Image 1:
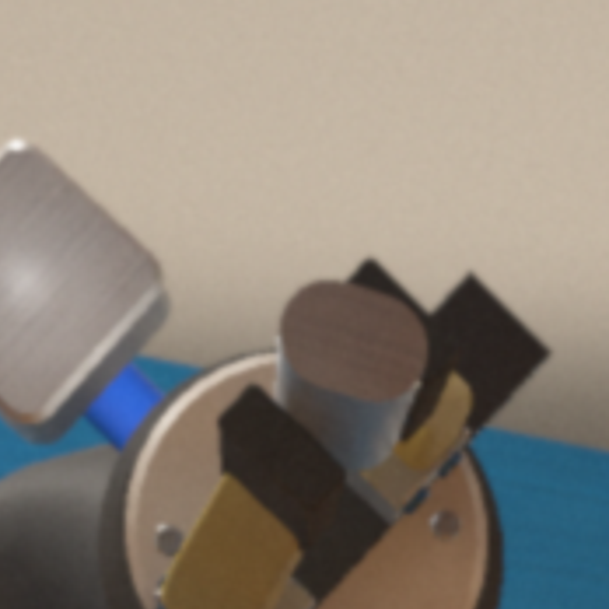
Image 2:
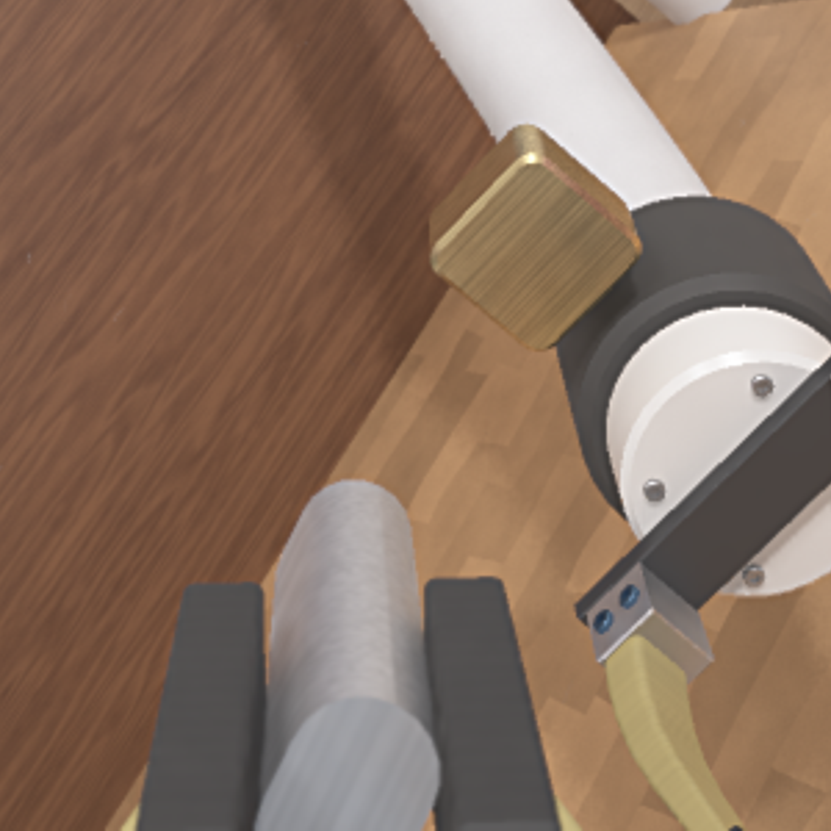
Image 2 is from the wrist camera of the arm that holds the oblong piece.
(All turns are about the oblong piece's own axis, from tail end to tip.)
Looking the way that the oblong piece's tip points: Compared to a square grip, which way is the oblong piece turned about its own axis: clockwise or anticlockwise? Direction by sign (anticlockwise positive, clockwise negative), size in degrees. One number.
-27
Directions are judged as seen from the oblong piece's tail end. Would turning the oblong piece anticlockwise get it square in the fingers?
yes
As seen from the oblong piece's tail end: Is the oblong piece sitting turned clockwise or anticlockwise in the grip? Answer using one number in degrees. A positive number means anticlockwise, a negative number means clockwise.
-27
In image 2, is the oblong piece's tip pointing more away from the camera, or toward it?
away
